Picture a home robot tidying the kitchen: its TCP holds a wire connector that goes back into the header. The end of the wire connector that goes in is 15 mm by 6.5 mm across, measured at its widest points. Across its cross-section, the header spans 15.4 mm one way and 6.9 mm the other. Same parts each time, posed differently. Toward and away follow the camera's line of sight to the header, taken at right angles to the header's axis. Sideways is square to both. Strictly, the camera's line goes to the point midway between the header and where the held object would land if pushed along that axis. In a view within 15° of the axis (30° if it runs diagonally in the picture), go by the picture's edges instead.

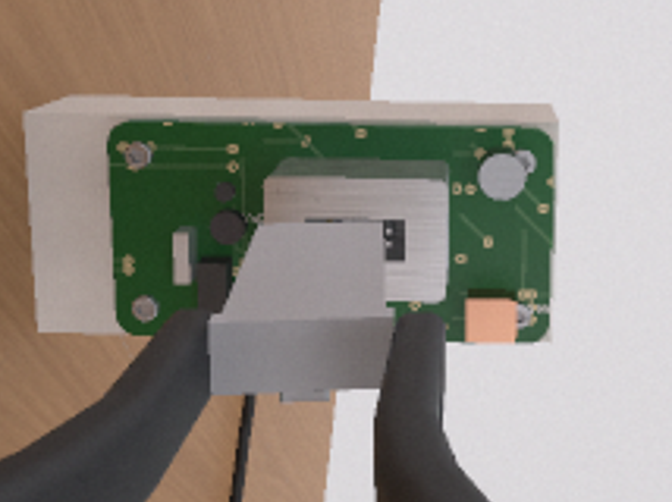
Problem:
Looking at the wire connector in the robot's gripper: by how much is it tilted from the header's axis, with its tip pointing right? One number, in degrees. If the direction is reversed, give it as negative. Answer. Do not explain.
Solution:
-6
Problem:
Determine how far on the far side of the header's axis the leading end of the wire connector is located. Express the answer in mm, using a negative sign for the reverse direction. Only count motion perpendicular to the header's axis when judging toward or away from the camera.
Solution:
-8

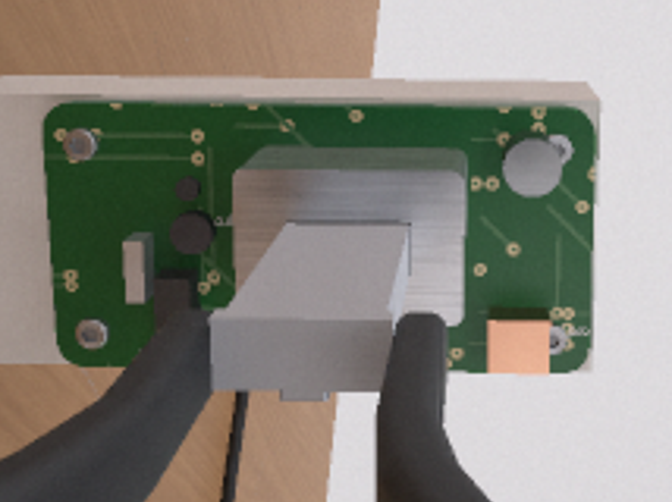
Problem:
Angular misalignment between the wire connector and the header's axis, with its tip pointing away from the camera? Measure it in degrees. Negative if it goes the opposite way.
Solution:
0
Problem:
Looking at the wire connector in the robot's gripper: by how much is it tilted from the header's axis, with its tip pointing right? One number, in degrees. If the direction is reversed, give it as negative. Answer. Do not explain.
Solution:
0
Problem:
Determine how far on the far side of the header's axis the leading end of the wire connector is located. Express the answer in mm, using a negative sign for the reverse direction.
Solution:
0

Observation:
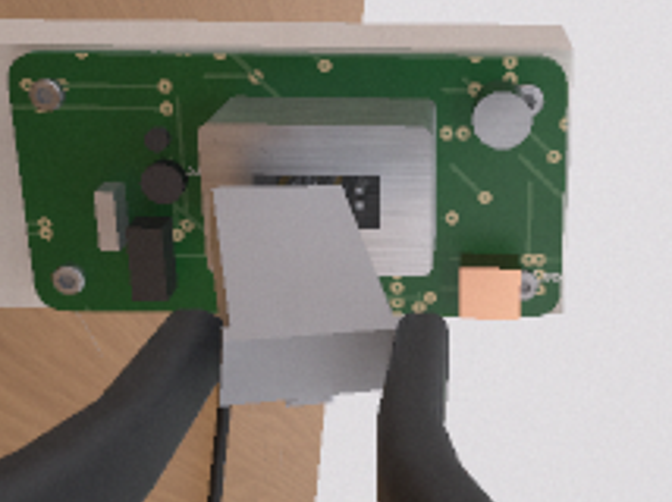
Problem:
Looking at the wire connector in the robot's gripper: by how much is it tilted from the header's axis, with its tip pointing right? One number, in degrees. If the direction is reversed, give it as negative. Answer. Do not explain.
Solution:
-21

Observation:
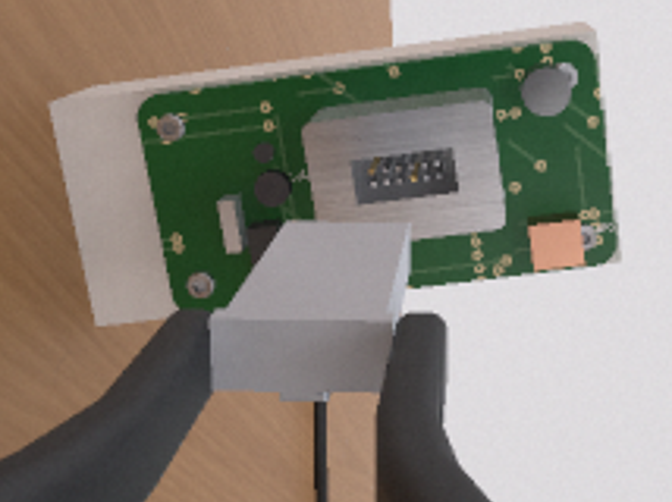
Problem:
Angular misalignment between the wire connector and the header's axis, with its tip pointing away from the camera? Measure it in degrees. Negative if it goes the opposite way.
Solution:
0
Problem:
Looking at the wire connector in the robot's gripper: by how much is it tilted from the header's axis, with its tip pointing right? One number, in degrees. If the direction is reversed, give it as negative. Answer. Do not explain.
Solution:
0
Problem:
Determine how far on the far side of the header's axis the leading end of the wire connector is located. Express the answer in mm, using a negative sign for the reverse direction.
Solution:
4
